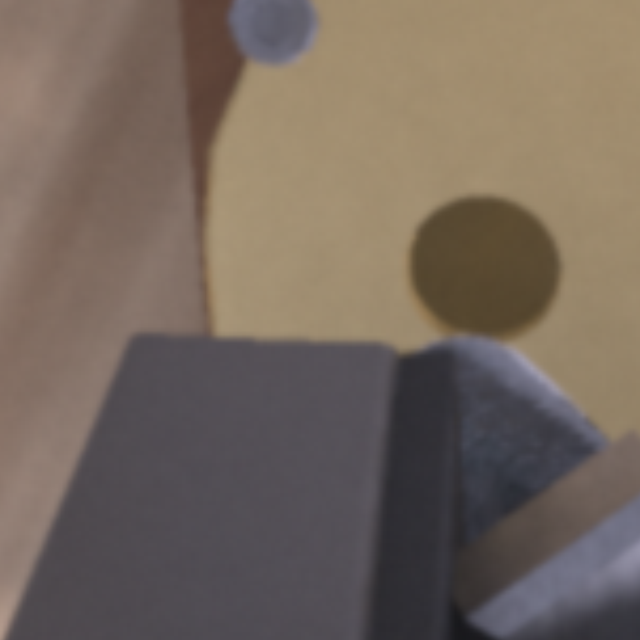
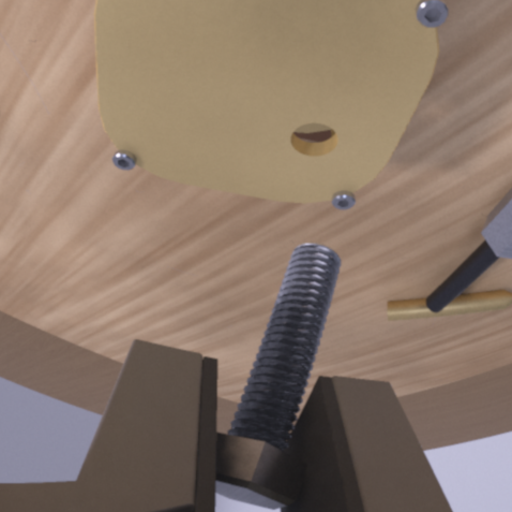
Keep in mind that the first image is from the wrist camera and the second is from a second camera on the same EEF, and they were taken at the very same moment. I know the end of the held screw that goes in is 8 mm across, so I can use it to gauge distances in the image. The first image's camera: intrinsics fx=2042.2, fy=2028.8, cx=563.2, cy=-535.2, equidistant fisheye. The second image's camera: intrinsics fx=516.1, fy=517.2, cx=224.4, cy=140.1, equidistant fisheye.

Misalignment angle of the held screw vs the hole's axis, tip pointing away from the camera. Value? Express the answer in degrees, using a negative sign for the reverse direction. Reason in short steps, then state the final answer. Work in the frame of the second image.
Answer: If it were straight, the held screw would be seen about 59° from end-on
It's seen about 54° from end-on
Its rear end leans 59 - 54 = 5° closer to the camera, so its tip points farther from the camera
So: 5
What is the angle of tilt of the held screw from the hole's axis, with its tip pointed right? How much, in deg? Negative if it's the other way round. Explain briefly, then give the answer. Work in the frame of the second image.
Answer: Tip at (317, 257)
30 mm back along its center line: (257, 439)
If it were straight, that would be at (306, 451)
The difference has a component of 48.8 px left
At about 7.93 px/mm, that's 48.8 / 7.93 = 6.2 mm
Its rear end leans asin(6.2 / 30) = 12° that way, so its tip points right
So: 12
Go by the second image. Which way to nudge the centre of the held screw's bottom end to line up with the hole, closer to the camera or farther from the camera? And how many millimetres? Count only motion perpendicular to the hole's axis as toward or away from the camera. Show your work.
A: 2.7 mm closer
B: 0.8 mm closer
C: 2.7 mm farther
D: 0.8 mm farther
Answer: Tip at (317, 257), hole at (314, 140)
Gap along the axis ≈ 27.8 mm
Pushed straight in, it lands at (318, 130)
Its miss has a component of 9.9 px closer to the camera
Scale that way ≈ 3.68 px/mm
Offset = 9.9 / 3.68 = 2.7 mm
So: C
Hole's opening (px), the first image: (482, 271)
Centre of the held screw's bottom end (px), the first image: (460, 414)
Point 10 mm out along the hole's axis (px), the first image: (475, 297)
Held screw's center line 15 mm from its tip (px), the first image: (530, 501)
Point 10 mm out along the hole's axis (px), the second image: (313, 180)
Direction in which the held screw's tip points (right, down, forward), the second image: [0.34, -0.63, 0.70]
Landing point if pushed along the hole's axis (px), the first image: (483, 317)
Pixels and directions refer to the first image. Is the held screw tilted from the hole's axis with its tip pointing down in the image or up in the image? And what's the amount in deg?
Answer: 1° up
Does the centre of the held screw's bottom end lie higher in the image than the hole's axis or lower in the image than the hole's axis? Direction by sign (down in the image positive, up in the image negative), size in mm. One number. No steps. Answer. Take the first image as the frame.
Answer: 2.8
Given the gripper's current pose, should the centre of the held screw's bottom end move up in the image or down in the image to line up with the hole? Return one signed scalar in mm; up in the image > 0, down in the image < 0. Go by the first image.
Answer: 2.8
